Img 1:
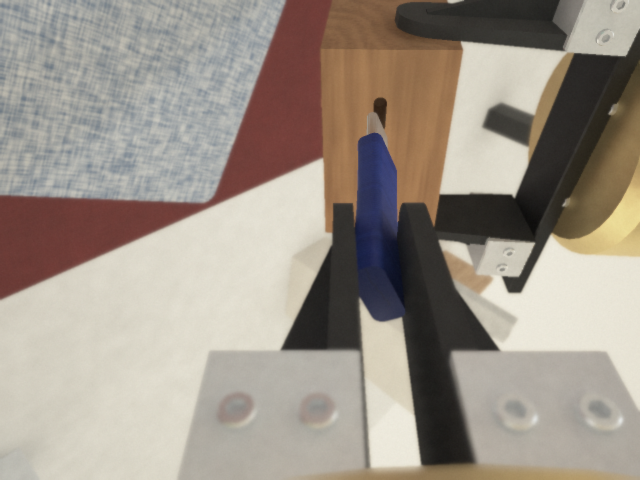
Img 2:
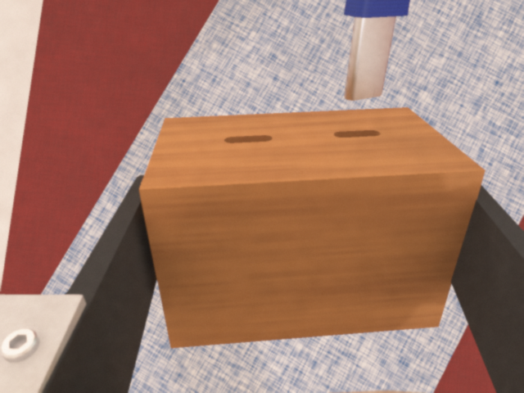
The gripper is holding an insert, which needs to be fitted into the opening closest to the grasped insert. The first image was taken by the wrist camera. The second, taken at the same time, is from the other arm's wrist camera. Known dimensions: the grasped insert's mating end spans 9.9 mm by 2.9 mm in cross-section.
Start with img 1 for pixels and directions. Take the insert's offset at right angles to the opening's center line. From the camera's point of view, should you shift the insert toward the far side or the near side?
The far side
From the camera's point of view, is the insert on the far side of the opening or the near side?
The near side
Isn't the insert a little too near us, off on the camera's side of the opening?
Yes
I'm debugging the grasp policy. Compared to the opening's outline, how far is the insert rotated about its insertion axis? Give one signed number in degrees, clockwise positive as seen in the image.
-25°
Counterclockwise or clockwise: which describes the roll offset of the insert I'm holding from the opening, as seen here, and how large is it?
Counterclockwise, 25°.
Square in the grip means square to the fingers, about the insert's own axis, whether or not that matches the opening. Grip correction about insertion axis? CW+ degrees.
+25°
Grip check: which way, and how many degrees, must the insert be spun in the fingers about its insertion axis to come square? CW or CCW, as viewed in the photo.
CW 25°
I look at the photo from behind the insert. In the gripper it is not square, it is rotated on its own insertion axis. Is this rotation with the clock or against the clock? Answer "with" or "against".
against
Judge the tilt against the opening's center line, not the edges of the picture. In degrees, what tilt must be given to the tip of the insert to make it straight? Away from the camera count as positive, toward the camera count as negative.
-3°
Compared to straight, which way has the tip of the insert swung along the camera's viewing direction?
Away from the camera
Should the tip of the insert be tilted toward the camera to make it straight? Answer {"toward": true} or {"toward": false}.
{"toward": true}
